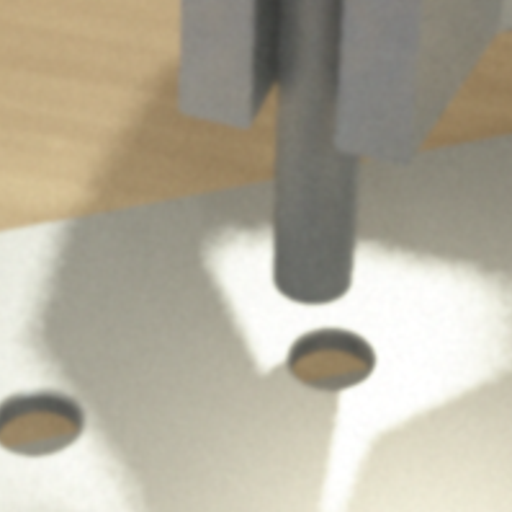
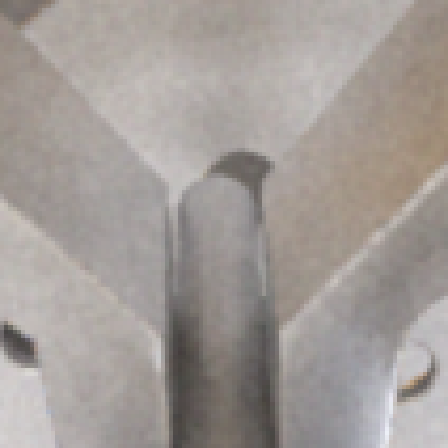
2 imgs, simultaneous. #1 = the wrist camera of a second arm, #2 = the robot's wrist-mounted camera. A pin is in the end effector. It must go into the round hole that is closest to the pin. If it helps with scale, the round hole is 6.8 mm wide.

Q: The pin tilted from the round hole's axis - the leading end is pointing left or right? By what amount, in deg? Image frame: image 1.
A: 0.0 degrees

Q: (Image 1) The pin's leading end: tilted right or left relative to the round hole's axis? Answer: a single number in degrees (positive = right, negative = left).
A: 0.0

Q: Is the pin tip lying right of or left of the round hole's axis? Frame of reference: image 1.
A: left

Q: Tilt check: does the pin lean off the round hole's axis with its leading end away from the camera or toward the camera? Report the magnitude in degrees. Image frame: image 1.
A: 0.0 degrees

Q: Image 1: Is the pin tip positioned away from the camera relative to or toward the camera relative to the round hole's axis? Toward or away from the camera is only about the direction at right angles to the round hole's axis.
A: away

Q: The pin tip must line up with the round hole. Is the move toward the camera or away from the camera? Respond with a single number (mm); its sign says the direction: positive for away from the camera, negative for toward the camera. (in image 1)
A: -2.0
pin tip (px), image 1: x=312, y=278
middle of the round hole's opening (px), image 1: x=331, y=358
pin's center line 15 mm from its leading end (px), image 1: x=318, y=132
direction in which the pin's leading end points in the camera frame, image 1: [-0.05, 0.74, 0.67]
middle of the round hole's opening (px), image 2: x=242, y=190
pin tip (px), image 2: x=216, y=211
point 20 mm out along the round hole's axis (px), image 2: x=249, y=299
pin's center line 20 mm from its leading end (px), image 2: x=220, y=330
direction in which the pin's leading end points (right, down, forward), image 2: [-0.03, -0.54, 0.84]
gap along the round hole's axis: 6.9 mm
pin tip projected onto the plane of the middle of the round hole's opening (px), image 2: x=215, y=176
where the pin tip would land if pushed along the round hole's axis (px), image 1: x=310, y=340

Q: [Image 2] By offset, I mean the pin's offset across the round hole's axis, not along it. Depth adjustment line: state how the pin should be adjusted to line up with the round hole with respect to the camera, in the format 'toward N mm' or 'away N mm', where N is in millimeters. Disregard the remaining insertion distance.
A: away 1.4 mm

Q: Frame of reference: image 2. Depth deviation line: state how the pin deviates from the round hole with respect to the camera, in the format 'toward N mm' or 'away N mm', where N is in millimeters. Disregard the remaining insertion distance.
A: toward 1.4 mm
